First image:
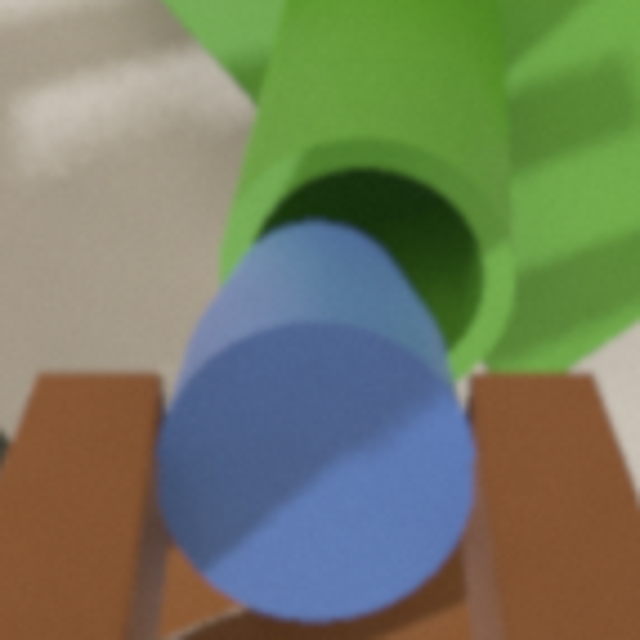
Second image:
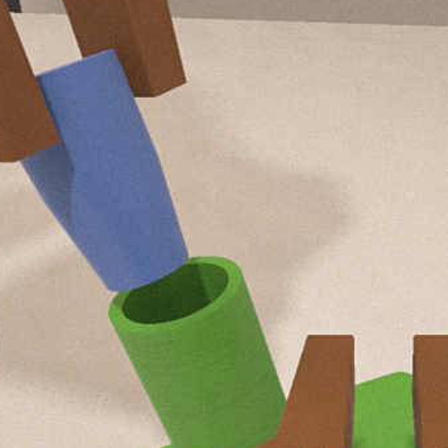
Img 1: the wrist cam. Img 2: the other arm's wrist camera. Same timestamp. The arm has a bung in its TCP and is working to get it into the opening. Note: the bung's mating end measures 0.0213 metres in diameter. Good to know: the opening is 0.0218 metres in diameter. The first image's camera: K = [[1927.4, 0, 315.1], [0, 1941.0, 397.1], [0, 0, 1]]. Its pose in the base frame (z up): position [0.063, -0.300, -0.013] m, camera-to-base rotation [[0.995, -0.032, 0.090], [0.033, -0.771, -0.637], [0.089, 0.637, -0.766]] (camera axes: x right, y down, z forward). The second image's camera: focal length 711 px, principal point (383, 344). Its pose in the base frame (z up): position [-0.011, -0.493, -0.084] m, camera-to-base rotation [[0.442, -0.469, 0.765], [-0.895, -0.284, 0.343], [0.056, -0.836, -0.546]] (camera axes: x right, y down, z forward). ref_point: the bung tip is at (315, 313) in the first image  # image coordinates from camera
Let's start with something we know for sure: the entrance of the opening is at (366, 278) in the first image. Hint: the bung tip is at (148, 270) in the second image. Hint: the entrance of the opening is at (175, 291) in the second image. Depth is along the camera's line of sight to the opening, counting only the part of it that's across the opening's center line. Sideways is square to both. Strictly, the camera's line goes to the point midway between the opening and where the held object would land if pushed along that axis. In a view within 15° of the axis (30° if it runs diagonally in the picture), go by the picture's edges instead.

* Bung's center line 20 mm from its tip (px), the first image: (315, 391)
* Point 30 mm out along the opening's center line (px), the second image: (115, 149)
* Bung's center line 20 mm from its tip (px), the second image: (97, 169)
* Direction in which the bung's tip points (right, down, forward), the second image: [0.29, 0.83, 0.47]
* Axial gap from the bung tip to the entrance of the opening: 8 mm
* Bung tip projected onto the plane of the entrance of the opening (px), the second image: (162, 303)
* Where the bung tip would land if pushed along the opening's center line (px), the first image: (321, 275)
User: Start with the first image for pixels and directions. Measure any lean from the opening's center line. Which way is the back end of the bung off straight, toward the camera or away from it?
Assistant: Toward the camera, by 9°.
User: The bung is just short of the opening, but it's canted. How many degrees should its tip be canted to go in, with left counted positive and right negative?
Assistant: -3°
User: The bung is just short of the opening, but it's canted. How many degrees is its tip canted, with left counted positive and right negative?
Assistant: +3°
